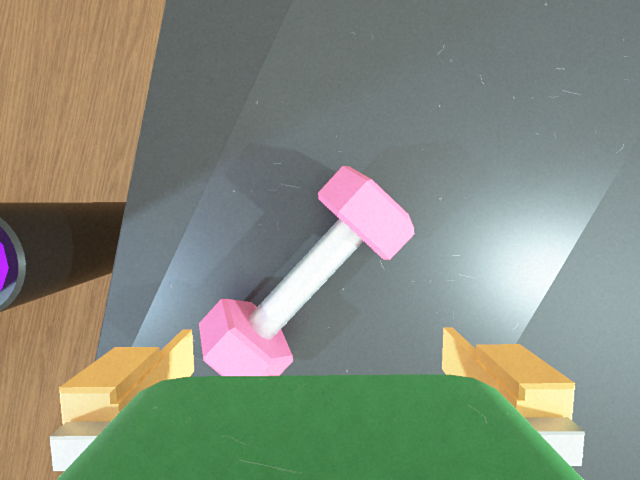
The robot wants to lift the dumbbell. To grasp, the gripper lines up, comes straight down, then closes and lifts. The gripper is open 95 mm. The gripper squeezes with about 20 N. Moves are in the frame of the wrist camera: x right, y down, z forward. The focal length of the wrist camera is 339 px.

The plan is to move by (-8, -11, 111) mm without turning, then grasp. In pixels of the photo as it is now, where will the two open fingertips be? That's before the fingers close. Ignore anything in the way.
(240, 283) and (374, 282)

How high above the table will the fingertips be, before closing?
41 mm

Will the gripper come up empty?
Yes.
